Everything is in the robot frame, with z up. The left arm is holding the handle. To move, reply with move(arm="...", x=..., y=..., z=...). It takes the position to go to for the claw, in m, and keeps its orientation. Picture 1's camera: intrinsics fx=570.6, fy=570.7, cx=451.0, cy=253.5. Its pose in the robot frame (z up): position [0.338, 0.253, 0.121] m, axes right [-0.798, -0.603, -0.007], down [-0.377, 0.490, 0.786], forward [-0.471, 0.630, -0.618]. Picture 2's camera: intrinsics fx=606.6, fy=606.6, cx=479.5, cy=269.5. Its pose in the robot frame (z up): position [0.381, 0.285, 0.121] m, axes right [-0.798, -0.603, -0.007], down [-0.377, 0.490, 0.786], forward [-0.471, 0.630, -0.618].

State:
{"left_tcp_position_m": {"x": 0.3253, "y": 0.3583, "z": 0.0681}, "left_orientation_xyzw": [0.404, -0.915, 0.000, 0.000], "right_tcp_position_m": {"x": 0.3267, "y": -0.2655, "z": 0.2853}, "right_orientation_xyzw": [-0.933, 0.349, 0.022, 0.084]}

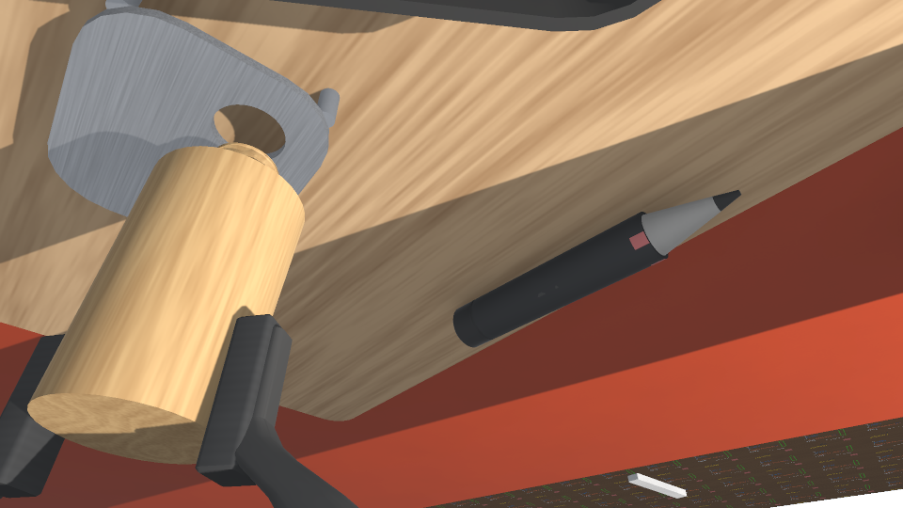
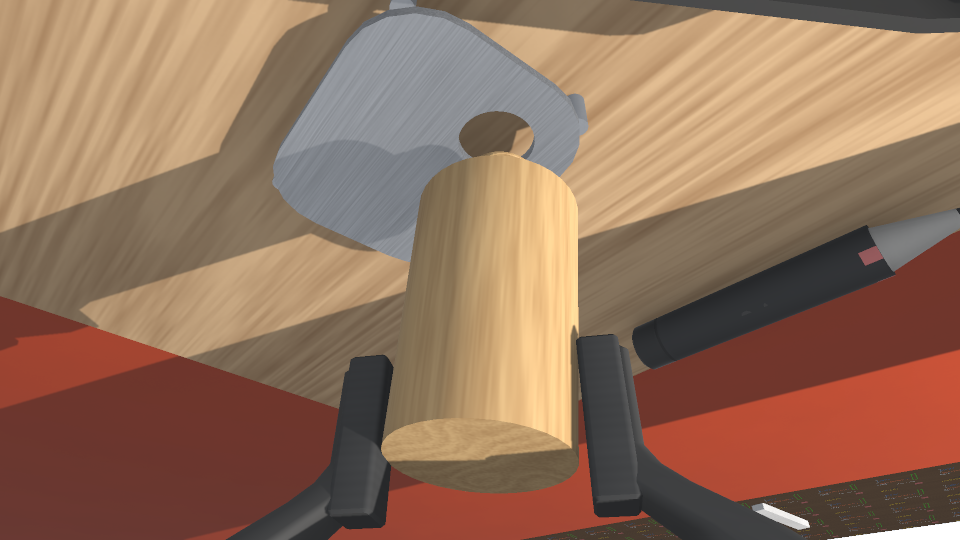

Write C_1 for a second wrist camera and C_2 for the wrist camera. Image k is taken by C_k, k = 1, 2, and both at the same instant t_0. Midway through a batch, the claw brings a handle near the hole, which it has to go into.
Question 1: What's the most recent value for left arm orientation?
[0.404, -0.915, 0.000, 0.000]
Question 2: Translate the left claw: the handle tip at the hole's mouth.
move(arm="left", x=0.3271, y=0.3575, z=0.0586)
